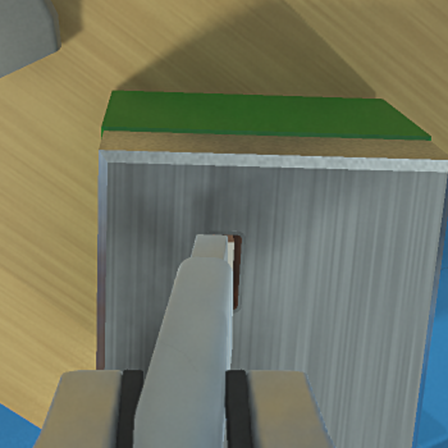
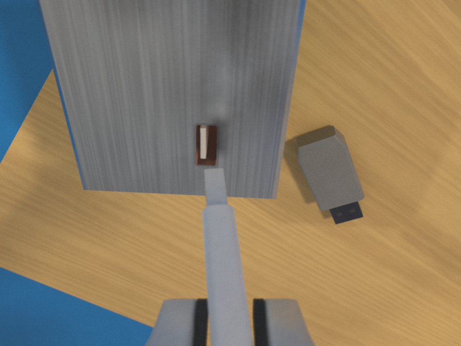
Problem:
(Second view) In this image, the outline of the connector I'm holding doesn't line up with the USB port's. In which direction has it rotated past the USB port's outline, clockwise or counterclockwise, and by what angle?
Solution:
Counterclockwise, 2°.

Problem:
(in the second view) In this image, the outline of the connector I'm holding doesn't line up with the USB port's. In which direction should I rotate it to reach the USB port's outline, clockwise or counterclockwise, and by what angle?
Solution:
Clockwise, 2°.

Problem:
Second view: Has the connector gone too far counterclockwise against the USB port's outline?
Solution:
Yes

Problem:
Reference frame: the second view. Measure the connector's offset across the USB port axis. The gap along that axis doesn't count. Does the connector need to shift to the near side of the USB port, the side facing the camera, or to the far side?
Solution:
near

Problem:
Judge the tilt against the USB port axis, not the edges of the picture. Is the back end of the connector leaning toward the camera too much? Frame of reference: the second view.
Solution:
No

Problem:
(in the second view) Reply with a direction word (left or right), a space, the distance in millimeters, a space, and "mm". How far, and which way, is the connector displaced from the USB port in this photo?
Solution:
right 3 mm

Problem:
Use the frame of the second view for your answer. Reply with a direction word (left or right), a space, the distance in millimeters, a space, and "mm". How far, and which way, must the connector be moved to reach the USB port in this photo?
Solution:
left 3 mm

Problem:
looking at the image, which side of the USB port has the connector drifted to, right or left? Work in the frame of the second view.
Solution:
right

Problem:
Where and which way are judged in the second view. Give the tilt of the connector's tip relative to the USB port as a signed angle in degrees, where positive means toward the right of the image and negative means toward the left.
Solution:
-8°

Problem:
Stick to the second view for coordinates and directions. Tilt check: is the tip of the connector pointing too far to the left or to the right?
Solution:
left

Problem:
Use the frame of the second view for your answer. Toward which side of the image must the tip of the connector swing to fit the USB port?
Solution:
Right
